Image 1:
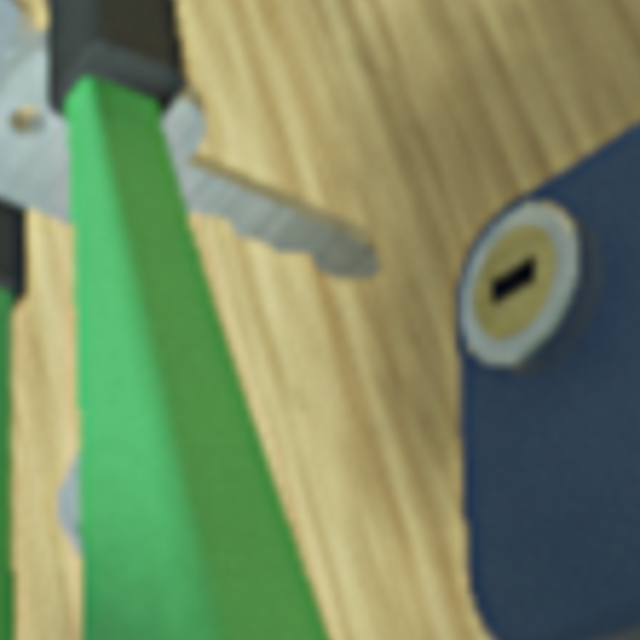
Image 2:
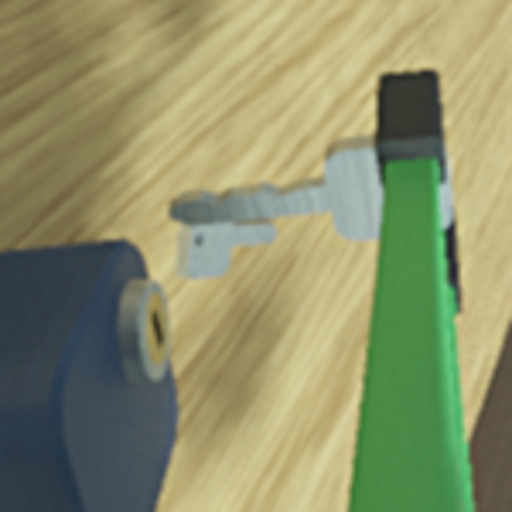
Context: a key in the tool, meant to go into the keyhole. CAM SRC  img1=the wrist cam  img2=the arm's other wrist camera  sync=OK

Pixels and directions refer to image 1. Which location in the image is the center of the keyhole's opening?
[513, 281]
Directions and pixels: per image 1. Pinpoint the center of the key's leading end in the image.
[373, 264]
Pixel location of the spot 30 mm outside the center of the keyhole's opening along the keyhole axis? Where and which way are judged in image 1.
[268, 167]
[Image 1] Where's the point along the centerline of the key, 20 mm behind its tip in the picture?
[224, 197]
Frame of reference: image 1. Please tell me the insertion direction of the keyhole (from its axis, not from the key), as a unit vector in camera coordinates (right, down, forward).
[0.86, 0.42, 0.30]
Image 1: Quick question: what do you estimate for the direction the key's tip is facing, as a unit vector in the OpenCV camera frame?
[0.86, 0.42, 0.30]
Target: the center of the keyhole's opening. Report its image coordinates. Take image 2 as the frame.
[157, 328]
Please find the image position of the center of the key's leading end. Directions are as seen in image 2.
[170, 210]
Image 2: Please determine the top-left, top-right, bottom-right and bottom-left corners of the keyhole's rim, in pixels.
[155, 306], [163, 338], [159, 350], [151, 318]
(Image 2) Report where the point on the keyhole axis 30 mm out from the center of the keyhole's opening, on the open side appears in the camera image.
[333, 308]
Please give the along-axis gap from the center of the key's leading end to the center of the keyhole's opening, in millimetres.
3.9
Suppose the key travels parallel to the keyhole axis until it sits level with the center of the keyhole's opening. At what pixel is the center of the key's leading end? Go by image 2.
[147, 212]
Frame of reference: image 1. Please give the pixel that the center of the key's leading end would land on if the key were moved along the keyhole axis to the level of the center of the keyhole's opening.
[401, 277]
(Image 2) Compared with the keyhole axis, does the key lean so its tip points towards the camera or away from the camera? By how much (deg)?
0°
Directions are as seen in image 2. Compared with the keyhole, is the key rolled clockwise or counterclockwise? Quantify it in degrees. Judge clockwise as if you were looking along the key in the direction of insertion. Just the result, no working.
14° counterclockwise
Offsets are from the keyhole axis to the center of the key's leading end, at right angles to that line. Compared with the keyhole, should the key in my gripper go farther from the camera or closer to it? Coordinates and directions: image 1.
It should go closer to the camera.
